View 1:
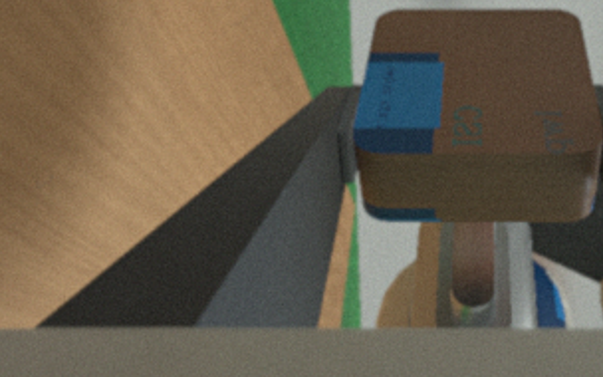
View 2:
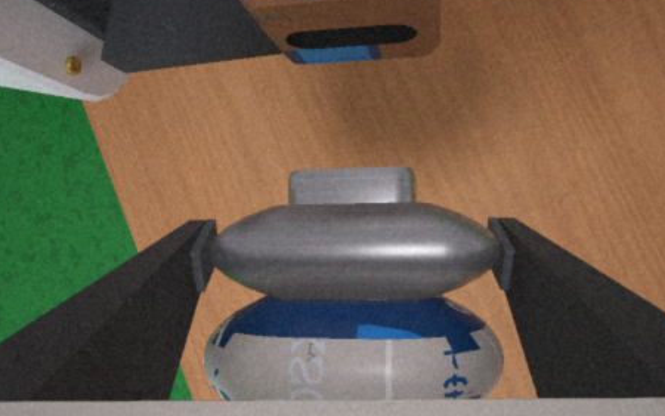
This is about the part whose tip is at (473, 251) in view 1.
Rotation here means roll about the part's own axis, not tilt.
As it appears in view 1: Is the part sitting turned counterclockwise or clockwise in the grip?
clockwise
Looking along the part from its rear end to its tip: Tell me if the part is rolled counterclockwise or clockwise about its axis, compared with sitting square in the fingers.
counterclockwise
